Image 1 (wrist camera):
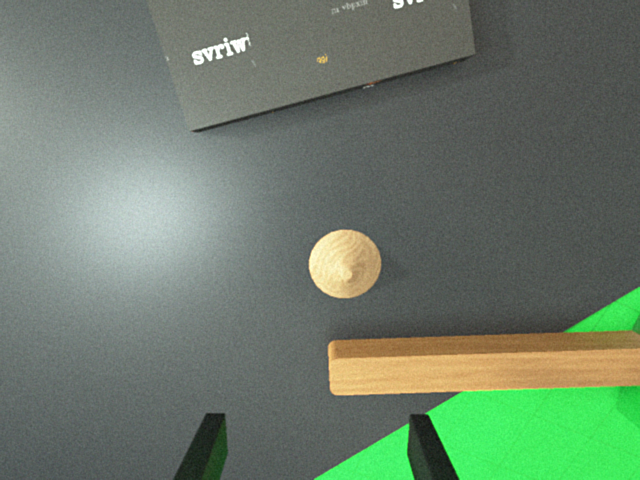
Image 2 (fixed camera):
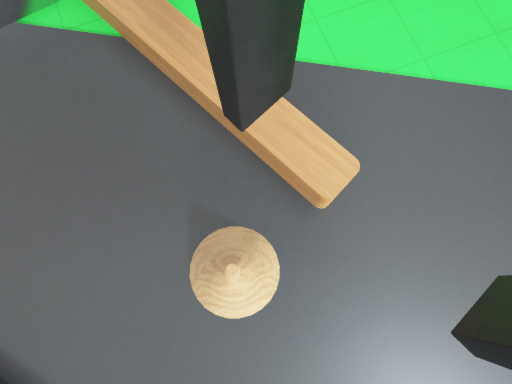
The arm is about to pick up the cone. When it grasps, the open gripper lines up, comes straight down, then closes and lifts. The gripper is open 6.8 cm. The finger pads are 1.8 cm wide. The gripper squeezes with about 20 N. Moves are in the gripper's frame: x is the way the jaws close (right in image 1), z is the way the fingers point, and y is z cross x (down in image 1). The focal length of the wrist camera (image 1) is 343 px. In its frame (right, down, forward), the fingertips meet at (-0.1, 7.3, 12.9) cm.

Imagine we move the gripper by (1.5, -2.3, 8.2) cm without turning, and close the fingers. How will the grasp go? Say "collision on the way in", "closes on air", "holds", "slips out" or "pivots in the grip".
slips out
